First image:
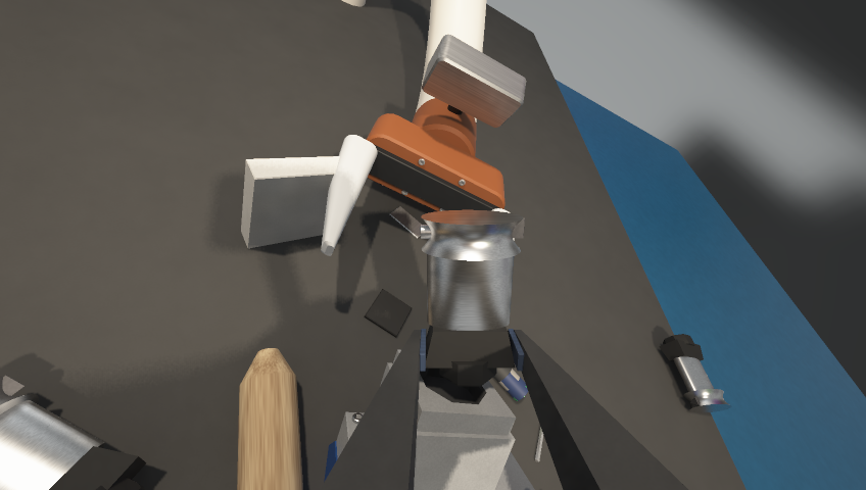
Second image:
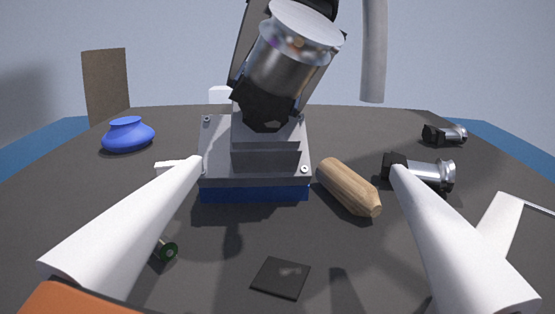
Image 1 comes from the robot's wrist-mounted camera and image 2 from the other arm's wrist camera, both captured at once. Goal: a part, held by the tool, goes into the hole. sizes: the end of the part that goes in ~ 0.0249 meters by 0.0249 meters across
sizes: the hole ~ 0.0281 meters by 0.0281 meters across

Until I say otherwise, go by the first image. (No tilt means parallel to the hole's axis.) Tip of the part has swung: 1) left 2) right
2
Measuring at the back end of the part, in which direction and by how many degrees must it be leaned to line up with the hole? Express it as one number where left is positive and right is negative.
-16°
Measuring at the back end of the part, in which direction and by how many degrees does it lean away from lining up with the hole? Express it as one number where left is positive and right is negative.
+16°
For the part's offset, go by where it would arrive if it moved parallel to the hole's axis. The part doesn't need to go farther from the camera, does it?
No, it doesn't.
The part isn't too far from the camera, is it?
Yes, it is.
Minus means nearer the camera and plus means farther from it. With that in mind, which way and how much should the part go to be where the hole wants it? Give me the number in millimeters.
-2.9 mm
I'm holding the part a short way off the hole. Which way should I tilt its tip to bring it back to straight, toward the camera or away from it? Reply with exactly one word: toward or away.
toward
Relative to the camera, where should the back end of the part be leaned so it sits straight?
Away from the camera
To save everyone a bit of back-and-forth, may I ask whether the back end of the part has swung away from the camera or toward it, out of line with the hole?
Toward
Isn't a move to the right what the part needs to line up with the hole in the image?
No
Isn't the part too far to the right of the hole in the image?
Yes
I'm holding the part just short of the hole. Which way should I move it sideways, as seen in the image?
Left.
